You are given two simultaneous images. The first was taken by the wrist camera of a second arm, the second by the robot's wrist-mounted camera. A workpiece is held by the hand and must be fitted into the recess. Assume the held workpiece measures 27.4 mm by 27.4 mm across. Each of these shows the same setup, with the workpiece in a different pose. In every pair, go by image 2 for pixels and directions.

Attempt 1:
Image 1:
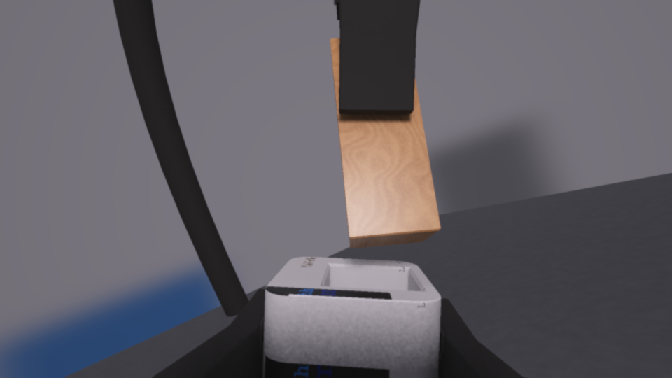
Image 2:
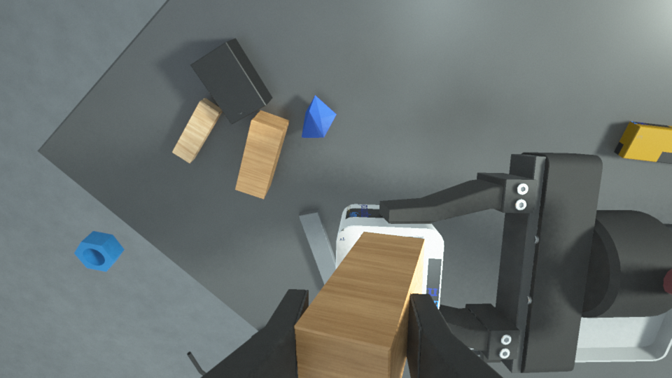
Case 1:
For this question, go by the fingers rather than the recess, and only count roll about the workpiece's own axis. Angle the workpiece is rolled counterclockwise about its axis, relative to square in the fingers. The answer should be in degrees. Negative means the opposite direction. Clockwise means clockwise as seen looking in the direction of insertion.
+1.1
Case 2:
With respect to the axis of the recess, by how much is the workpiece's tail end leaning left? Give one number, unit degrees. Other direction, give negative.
+17.8
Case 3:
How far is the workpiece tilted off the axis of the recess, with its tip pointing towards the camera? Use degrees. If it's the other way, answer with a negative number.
+3.5
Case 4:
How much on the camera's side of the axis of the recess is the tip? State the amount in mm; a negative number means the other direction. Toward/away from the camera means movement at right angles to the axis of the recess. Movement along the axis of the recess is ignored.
+5.9
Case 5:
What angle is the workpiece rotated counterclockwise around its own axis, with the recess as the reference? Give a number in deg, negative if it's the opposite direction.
+1.2

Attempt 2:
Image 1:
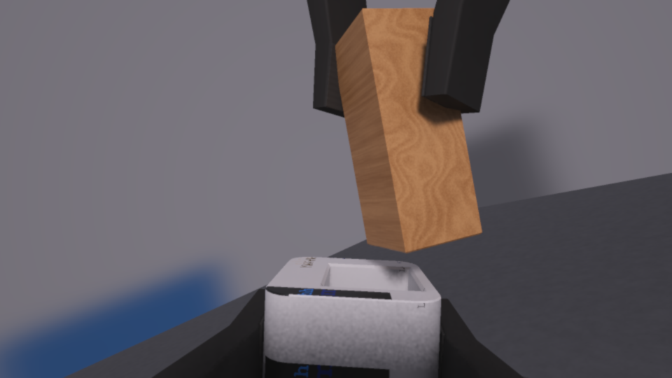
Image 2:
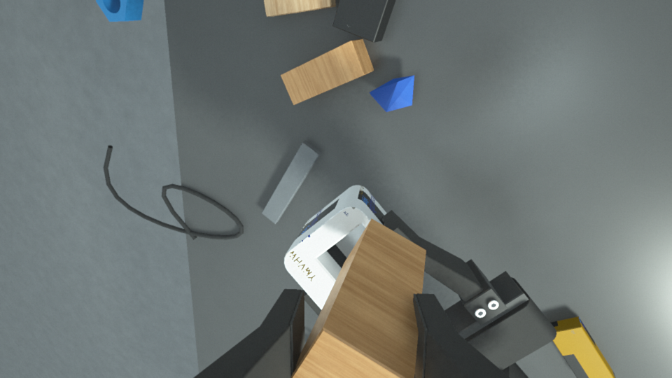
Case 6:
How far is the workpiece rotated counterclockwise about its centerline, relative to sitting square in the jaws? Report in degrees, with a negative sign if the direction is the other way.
-26.8
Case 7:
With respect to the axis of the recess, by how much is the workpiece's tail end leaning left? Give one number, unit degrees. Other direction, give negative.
+9.0
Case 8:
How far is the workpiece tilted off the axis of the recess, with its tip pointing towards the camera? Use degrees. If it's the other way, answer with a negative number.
+8.4
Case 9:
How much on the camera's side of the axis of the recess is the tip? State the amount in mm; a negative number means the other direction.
+10.6
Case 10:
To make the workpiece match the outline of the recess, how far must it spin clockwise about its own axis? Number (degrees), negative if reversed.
+22.1

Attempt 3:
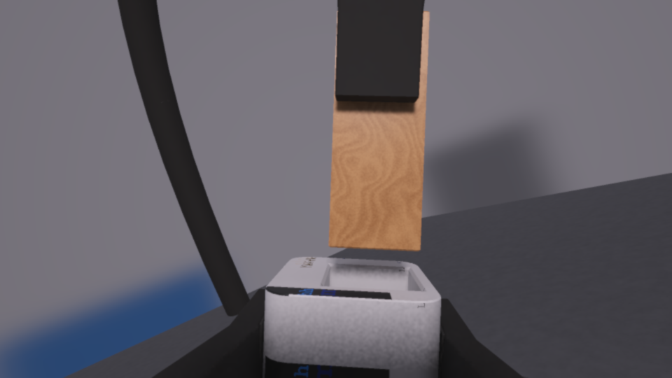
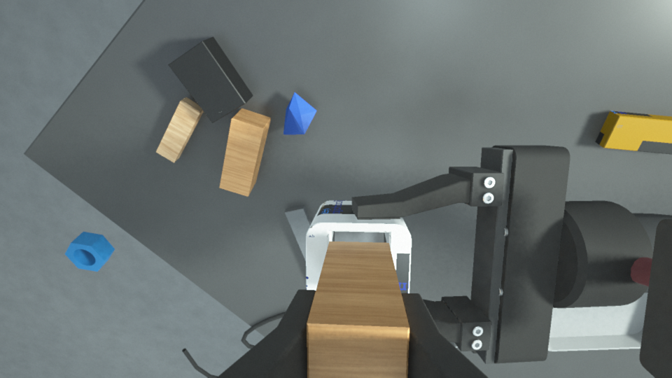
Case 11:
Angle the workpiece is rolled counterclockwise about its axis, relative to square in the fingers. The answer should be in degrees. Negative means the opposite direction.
0.0
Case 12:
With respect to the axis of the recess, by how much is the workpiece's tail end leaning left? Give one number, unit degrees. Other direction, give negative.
0.0
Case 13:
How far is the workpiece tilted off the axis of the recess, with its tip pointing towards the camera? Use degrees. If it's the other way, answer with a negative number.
0.0
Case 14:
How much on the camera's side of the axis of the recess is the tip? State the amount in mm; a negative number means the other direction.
0.0
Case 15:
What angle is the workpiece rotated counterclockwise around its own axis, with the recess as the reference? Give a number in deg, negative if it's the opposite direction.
0.0

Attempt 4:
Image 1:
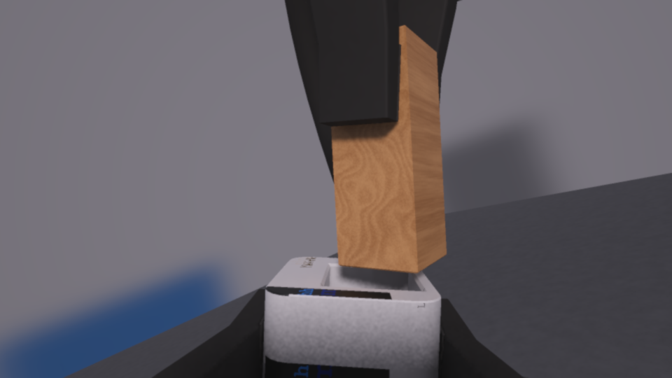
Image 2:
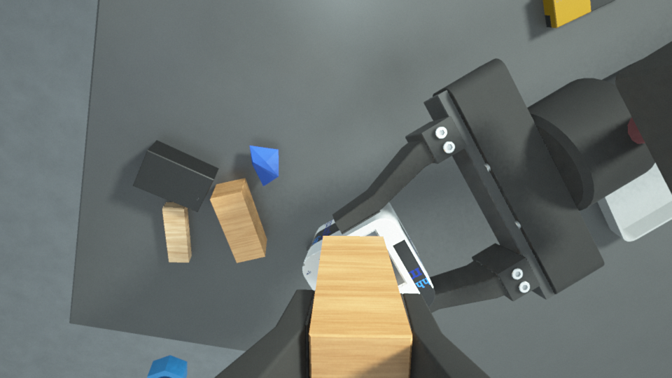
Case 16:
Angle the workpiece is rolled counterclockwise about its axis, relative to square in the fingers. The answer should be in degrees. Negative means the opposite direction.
-0.1
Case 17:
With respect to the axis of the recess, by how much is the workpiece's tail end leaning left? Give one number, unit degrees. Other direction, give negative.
-2.8
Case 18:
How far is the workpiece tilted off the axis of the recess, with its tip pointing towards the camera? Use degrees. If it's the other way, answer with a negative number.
+4.2
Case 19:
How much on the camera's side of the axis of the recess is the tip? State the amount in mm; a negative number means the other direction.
+6.2
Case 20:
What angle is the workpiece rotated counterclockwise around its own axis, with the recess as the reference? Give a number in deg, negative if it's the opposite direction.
-30.6
